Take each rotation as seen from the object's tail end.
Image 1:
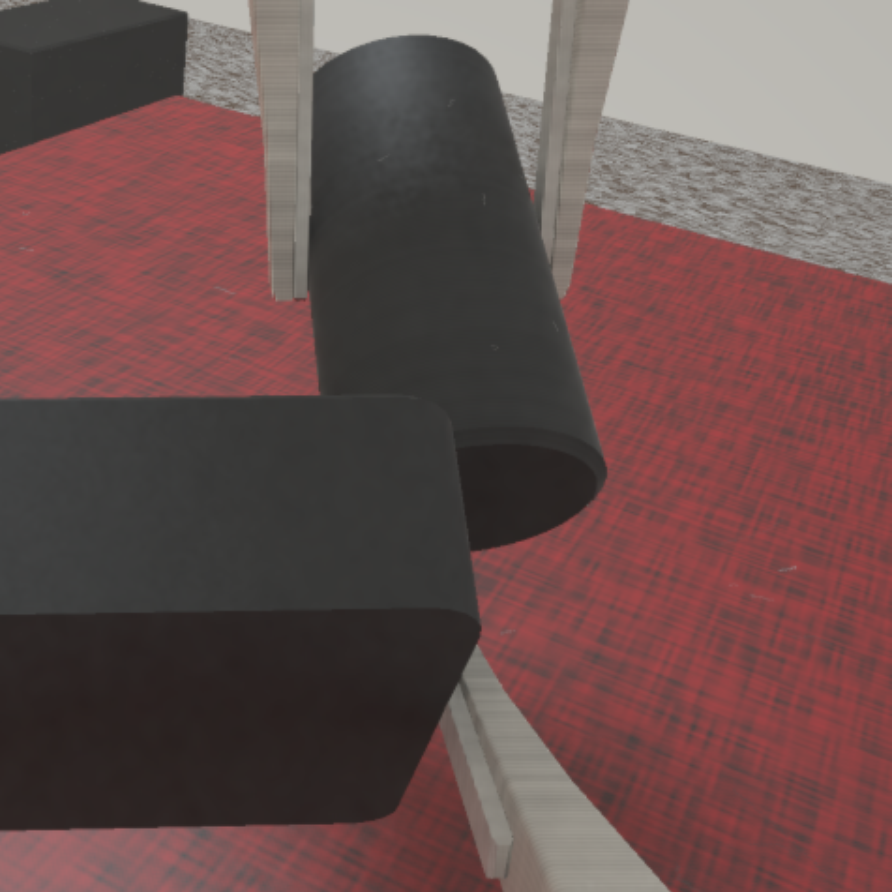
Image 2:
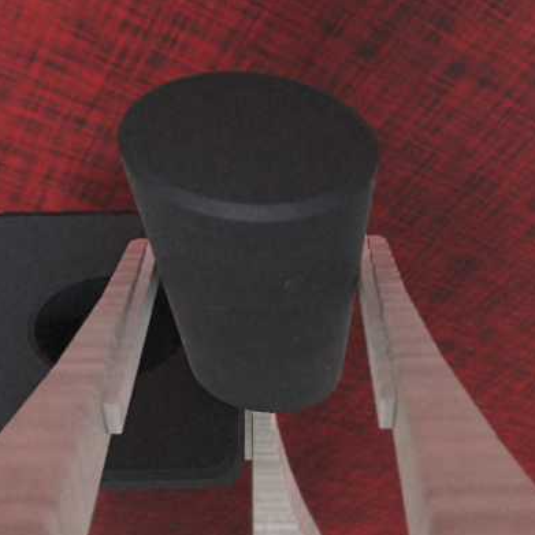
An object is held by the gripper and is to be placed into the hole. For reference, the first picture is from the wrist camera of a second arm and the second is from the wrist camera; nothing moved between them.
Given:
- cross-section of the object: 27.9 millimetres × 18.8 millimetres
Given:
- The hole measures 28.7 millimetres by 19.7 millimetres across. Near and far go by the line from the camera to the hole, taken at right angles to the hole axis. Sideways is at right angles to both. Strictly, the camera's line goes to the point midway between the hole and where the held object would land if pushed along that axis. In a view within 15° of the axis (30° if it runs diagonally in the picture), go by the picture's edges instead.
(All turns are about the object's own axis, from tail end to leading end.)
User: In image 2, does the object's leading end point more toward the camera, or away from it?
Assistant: Away

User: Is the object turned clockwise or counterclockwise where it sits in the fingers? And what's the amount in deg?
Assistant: 9° clockwise
